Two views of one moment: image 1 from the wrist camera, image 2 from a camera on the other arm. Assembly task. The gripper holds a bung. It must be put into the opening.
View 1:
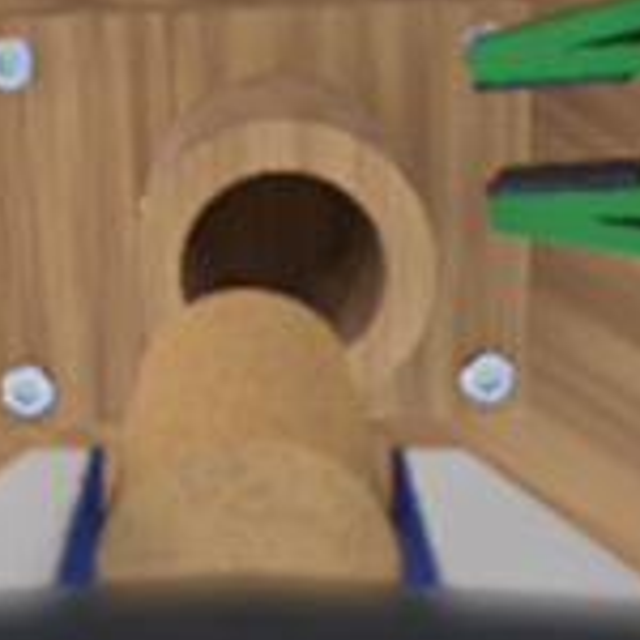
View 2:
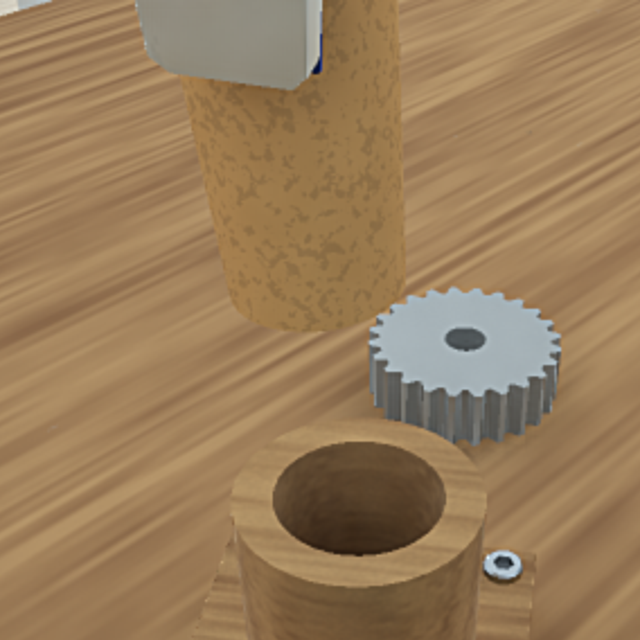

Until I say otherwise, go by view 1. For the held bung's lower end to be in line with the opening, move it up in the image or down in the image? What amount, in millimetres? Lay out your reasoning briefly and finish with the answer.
Tip at [245, 393], opening at [282, 272]
Gap along the axis ≈ 27.7 mm
Pushed straight in, it lands at [245, 319]
Its miss has a component of 46.9 px down in the image
Scale that way ≈ 9.17 px/mm
Offset = 46.9 / 9.17 = 5.1 mm
Answer: 5.1 mm up
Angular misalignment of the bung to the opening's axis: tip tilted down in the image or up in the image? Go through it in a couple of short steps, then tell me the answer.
Tip at [245, 393]
30 mm back along its center line: [247, 529]
If it were straight, that would be at [246, 504]
The difference has a component of 25.3 px down in the image
At about 12.11 px/mm, that's 25.3 / 12.11 = 2.1 mm
Its tail end leans asin(2.1 / 30) = 4° that way, so its tip points up in the image
Answer: Up
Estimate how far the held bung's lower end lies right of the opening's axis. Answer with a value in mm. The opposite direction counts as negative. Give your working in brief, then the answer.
Tip at [245, 393], opening at [282, 272]
Gap along the axis ≈ 27.7 mm
Pushed straight in, it lands at [245, 319]
Its miss has a component of 37.1 px left
Scale that way ≈ 9.44 px/mm
Offset = 37.1 / 9.44 = 3.9 mm
Answer: -3.9
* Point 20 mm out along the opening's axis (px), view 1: [287, 319]
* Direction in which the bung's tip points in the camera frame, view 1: [0.00, -0.33, 0.94]
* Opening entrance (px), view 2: [359, 495]
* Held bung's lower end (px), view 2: [317, 283]
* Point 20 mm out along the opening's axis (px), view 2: [356, 364]
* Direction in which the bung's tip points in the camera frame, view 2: [0.04, 0.72, 0.70]
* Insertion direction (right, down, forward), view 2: [-0.03, 0.71, 0.70]
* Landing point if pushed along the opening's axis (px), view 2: [327, 471]
